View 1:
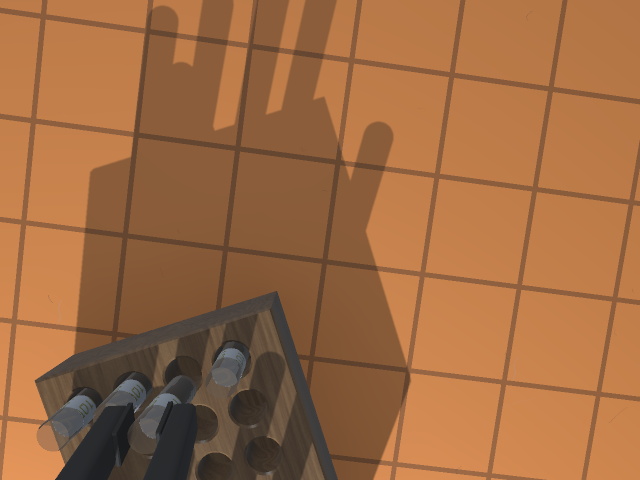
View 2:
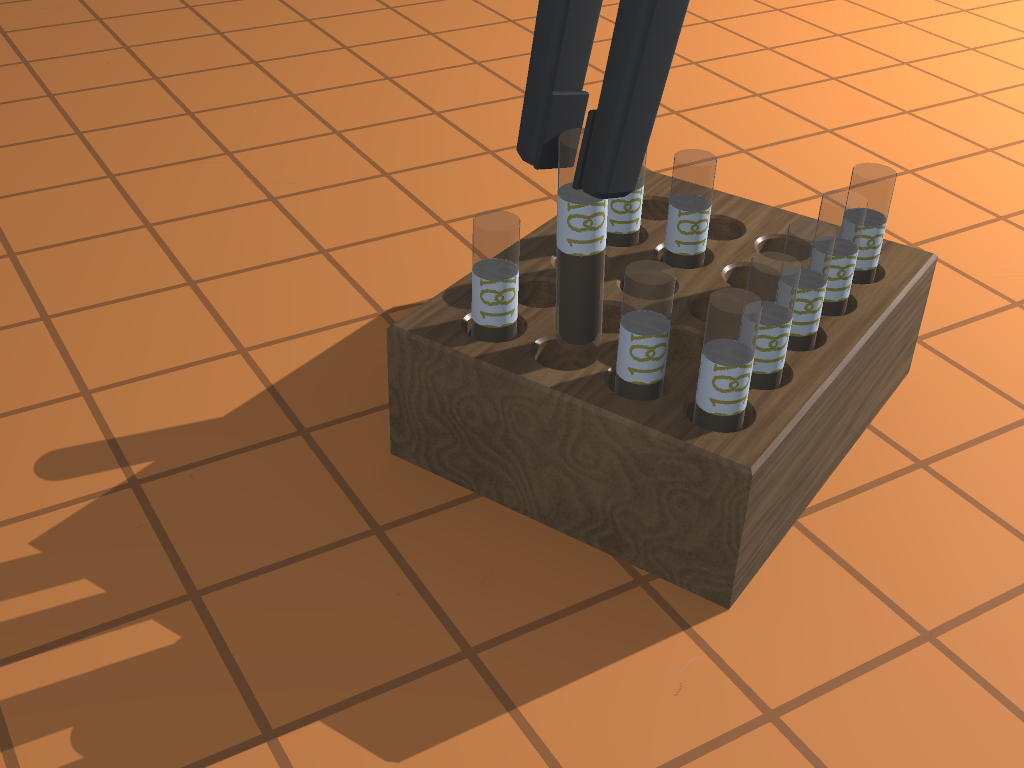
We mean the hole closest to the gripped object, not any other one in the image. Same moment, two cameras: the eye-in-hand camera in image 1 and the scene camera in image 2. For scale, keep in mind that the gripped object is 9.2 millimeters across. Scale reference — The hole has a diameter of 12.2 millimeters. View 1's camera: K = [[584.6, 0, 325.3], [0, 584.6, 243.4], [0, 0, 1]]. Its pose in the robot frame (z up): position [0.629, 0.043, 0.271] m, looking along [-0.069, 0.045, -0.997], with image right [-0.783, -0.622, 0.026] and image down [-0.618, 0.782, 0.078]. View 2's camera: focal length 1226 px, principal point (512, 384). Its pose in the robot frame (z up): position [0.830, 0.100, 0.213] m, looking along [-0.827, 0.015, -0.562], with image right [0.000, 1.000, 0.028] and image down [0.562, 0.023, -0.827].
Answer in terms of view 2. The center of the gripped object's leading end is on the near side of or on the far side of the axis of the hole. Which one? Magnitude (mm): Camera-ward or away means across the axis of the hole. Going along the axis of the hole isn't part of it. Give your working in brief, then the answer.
View 2: tip at (578, 338), hole at (564, 351)
View 1: tip at (182, 388), hole at (183, 375)
Let g be the gap along the axis, d the offset away from view 2's camera, and s the offset to the right in view 2
s ≈ 2.5 mm
In view 2 it looks 2.8 mm out along the axis: 0.84 g + 0.54 d = 2.8
In view 1 it looks 2.4 mm across the axis (right is positive): 0.99 d - 0.12 s = 2.4
Solving: g = 1.6 mm, d = 2.7 mm
Final answer: 2.7 mm to the far side
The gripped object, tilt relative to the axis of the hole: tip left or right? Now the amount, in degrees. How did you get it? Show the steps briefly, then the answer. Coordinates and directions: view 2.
Tip at (578, 338)
30 mm back along its center line: (582, 202)
If it were straight, that would be at (587, 200)
The difference has a component of 5.1 px left
At about 5.44 px/mm, that's 5.1 / 5.44 = 0.9 mm
Its back end leans asin(0.9 / 30) = 2° that way, so its tip points right
Final answer: 2° right
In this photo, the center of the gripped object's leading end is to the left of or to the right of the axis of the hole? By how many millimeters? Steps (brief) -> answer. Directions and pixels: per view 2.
Tip at (578, 338), hole at (564, 351)
Gap along the axis ≈ 1.6 mm
Pushed straight in, it lands at (577, 345)
Its miss has a component of 12.8 px right
Scale that way ≈ 5.05 px/mm
Offset = 12.8 / 5.05 = 2.5 mm
Final answer: 2.5 mm right
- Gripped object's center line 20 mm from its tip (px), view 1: (167, 407)
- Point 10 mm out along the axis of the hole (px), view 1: (176, 385)
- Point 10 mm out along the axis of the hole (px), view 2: (567, 308)
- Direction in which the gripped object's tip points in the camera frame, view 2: [0.01, 0.81, 0.59]
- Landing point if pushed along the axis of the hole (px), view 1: (184, 386)
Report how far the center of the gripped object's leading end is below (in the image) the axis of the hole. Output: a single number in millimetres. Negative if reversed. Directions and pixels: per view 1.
3.7
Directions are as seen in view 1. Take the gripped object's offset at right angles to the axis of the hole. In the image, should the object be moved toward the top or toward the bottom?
Top
